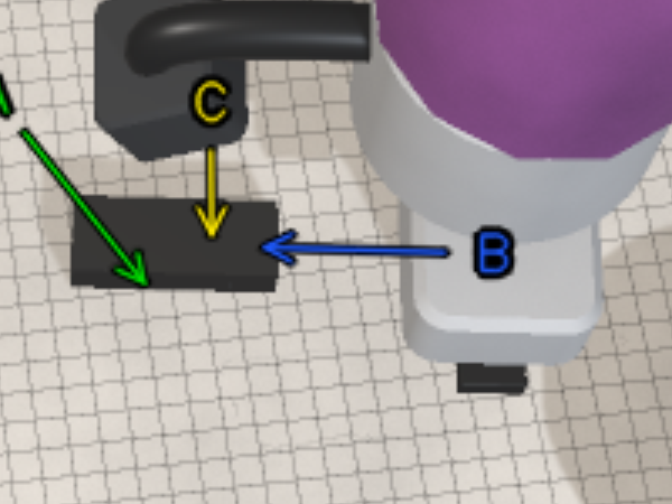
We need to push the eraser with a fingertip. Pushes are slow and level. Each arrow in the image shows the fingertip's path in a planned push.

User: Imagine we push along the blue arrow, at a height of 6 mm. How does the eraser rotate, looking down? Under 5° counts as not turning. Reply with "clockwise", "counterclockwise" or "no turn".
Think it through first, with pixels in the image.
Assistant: The push goes from [445, 252] to [264, 247].
In the image, it goes mostly left.
The center of mass is at [174, 244].
The push's line passes through the center of mass.
Pushing left, through the center of mass, slides it with almost no turn.
Answer: no turn
